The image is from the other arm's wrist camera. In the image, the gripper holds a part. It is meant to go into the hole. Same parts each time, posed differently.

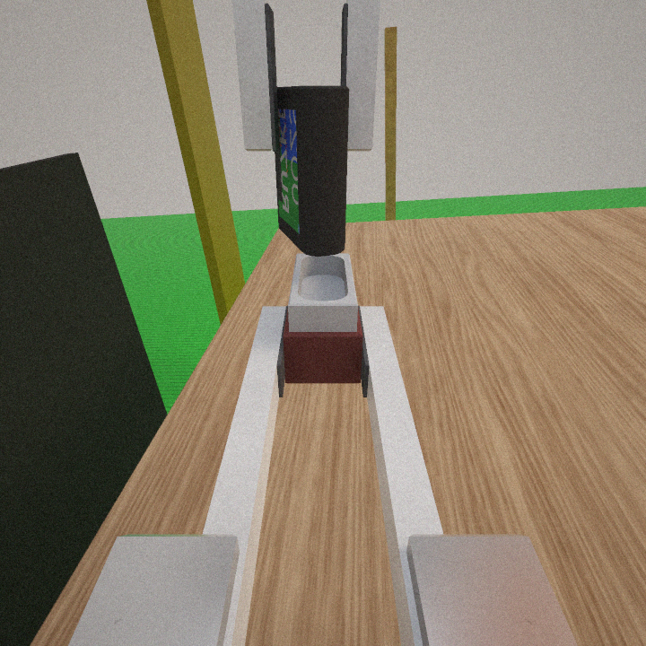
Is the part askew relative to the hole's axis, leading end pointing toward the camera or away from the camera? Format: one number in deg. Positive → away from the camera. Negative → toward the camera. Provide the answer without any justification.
0.0
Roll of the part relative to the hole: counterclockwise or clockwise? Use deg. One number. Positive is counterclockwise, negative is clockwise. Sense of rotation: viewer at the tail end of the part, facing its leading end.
20.2
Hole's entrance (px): [322, 275]
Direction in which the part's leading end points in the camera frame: [0.00, 0.88, 0.48]
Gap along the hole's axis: 7.9 mm

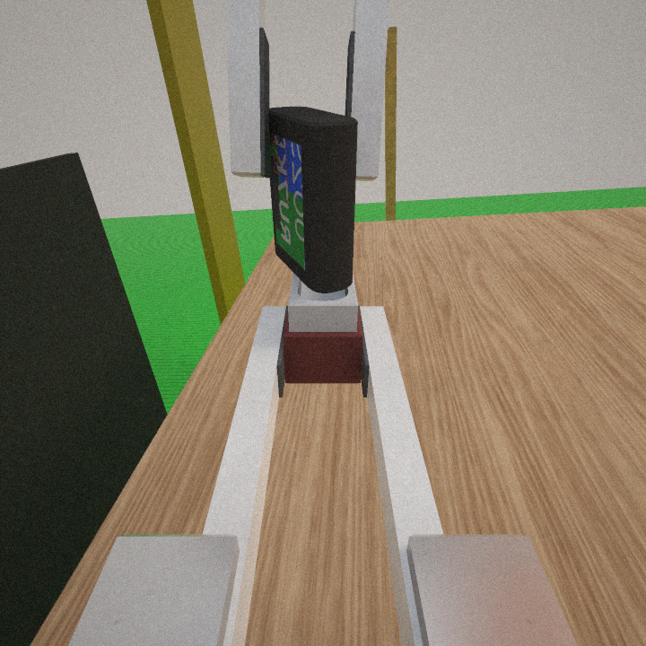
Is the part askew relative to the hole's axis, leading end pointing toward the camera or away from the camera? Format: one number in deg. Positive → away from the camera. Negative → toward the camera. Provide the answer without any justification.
4.2
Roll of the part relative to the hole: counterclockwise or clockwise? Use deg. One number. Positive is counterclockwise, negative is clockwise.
25.8
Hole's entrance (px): [322, 275]
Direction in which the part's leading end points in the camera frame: [0.01, 0.84, 0.55]
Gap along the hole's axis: 2.4 mm

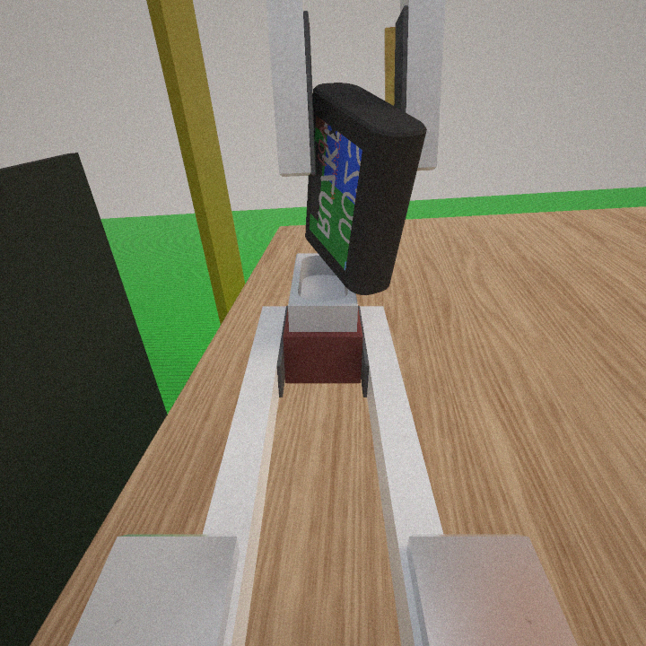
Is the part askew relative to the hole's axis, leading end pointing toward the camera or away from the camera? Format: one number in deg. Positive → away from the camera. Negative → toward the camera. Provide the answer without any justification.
15.0
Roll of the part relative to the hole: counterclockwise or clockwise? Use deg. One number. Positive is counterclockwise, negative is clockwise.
27.7
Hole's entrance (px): [322, 275]
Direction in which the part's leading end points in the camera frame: [-0.08, 0.72, 0.69]
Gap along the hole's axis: 5.8 mm

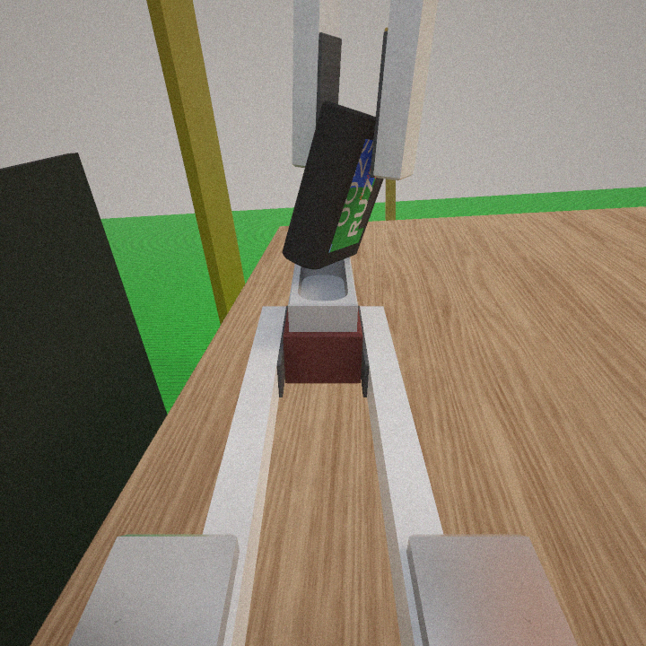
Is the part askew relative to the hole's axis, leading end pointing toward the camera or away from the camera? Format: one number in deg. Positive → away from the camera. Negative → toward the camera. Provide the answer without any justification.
0.1
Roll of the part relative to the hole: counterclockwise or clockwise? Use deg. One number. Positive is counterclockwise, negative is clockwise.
-29.1
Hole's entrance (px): [322, 275]
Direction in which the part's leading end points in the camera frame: [-0.29, 0.84, 0.46]
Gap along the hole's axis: 3.4 mm

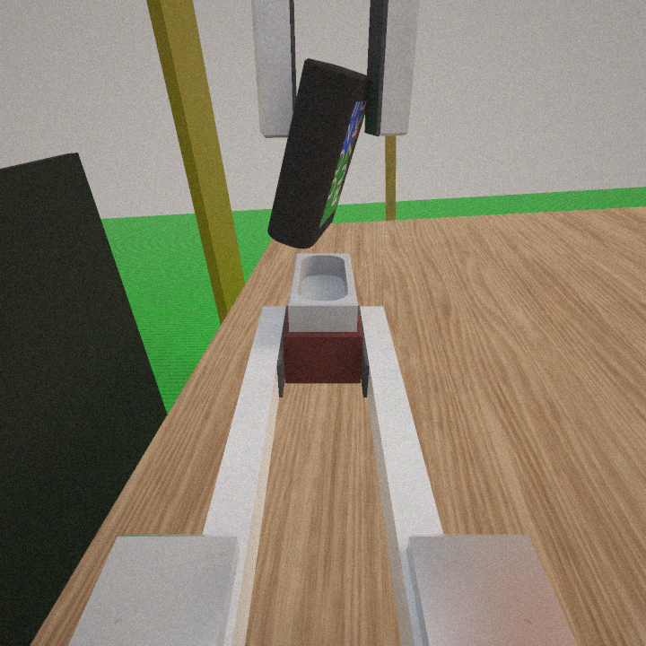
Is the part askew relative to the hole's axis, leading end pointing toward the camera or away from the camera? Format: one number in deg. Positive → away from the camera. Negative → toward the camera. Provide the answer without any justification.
5.0
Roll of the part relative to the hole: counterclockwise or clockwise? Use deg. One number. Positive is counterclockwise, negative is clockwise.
-13.4
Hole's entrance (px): [322, 275]
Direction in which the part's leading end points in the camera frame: [-0.27, 0.80, 0.53]
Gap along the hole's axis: 13.0 mm

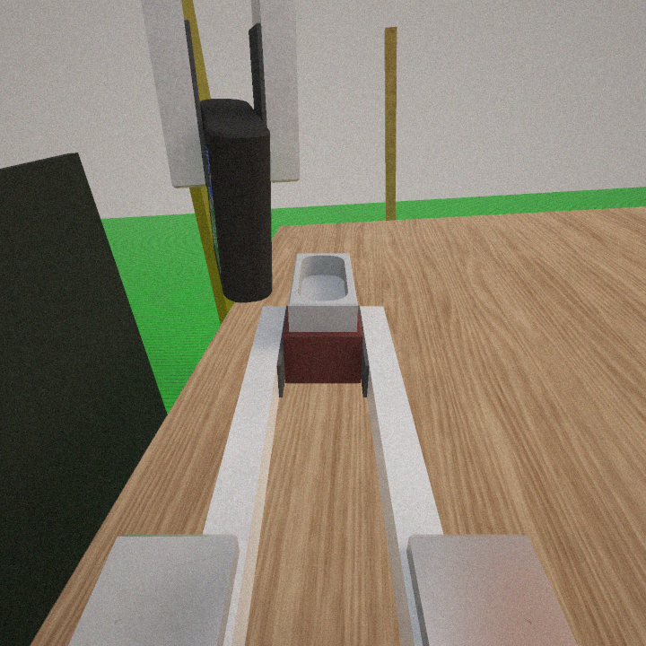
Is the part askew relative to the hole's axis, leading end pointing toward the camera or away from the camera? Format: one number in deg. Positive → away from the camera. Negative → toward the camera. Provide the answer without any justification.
9.9
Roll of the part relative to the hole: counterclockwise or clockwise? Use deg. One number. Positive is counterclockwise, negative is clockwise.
17.5
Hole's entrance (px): [322, 275]
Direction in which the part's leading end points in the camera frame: [-0.06, 0.78, 0.62]
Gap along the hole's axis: 3.0 mm

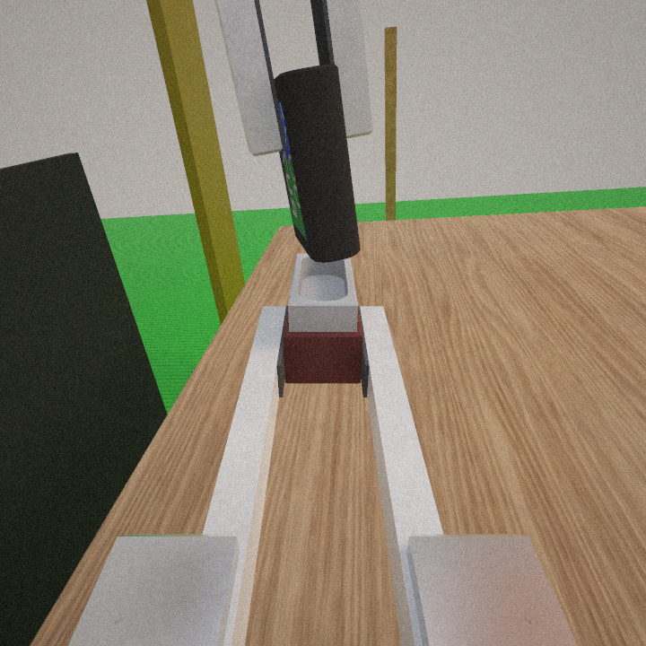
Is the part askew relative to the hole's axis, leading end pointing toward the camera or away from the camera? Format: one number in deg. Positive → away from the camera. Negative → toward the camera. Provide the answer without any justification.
-1.3
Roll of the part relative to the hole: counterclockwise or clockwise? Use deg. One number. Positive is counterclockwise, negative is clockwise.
12.8
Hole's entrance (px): [322, 275]
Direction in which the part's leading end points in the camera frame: [0.16, 0.88, 0.46]
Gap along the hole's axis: 10.5 mm

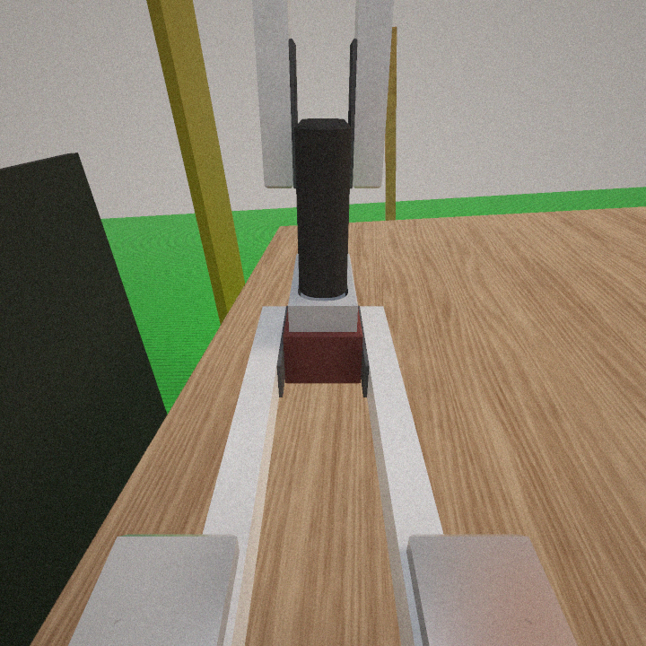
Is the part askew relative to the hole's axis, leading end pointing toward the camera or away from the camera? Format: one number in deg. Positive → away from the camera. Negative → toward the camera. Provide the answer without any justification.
0.0
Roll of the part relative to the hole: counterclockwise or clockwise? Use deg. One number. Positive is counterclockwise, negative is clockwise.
0.0
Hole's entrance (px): [322, 275]
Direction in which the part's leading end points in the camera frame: [0.00, 0.88, 0.48]
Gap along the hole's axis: 0.3 mm
